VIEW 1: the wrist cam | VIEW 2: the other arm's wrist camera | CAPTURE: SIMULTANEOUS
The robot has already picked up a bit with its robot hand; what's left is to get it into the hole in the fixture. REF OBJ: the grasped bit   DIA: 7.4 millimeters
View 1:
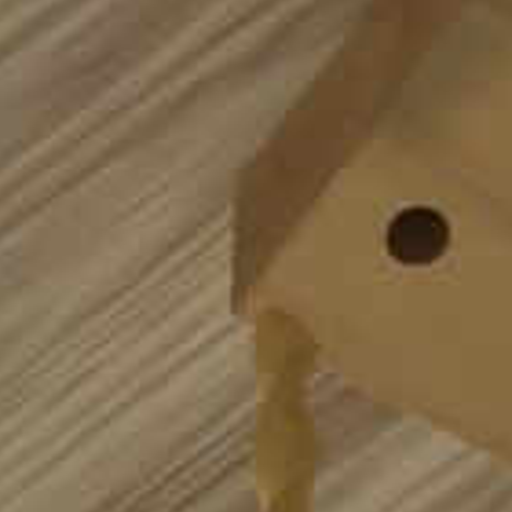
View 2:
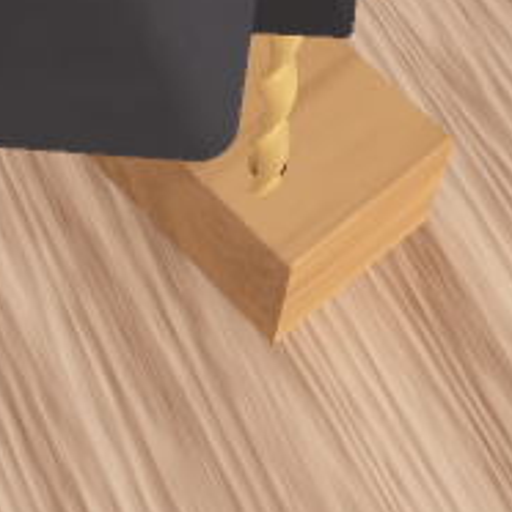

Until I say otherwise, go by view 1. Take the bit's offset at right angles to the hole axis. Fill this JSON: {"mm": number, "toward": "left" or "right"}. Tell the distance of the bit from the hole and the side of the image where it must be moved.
{"mm": 15, "toward": "right"}

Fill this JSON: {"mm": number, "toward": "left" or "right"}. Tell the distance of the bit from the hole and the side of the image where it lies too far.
{"mm": 15, "toward": "left"}

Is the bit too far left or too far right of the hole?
left

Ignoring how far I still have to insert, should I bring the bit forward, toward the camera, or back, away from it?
I should bring it back.

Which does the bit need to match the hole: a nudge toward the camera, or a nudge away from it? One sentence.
It needs a nudge away from the camera.

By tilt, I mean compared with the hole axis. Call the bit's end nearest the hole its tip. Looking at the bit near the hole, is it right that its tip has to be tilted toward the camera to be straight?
Yes

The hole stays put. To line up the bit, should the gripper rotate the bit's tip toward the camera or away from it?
Rotate the tip 3° toward the camera.
